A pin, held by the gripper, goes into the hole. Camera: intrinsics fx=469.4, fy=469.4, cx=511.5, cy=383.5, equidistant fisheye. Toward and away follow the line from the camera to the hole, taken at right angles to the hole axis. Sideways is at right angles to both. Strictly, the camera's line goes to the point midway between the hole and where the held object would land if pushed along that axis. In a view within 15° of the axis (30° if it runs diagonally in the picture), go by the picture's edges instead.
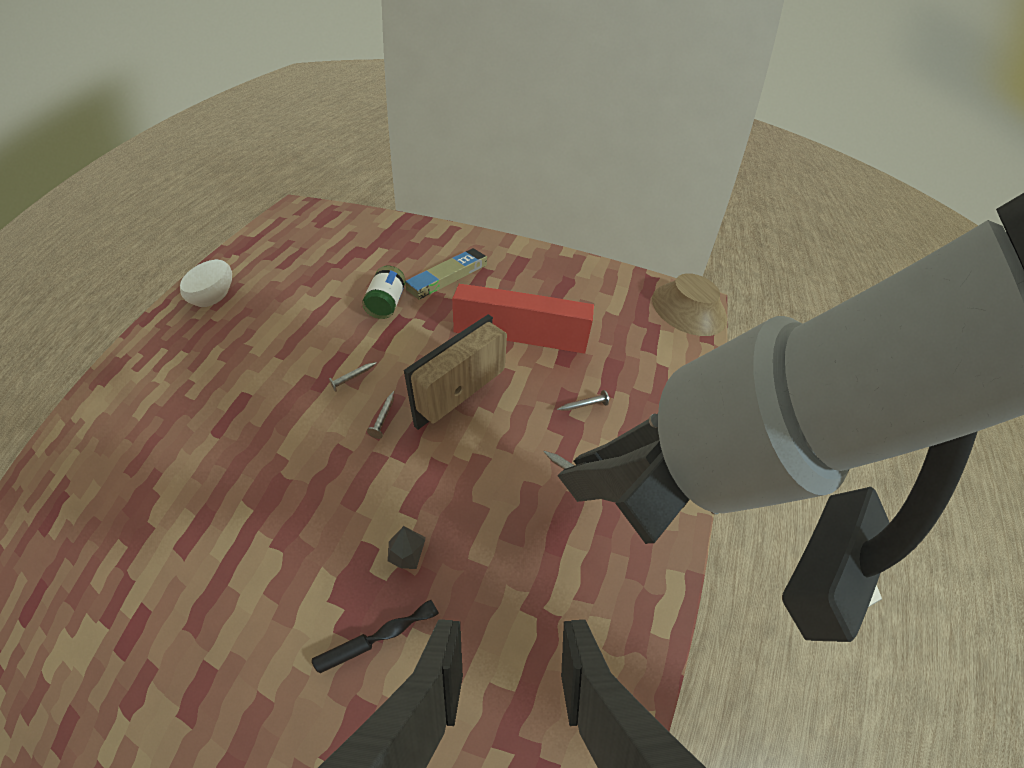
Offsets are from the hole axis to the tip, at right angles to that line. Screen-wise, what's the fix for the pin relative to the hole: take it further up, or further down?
Take it further down on the screen.
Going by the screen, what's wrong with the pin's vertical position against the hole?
It's high
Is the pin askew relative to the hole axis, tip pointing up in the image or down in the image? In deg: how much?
down, 5 deg
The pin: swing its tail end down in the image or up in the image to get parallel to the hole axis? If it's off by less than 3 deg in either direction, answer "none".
down
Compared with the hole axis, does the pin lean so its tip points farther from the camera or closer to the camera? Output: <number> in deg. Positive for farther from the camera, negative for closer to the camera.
-1
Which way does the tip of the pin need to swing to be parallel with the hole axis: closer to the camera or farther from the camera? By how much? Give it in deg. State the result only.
farther, 1 deg
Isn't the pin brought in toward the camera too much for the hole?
Yes
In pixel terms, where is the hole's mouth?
(458, 390)
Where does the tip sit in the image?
(543, 451)
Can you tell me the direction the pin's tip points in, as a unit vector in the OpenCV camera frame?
[-0.79, -0.47, 0.40]
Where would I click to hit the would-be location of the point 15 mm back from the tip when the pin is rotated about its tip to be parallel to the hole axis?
(564, 466)
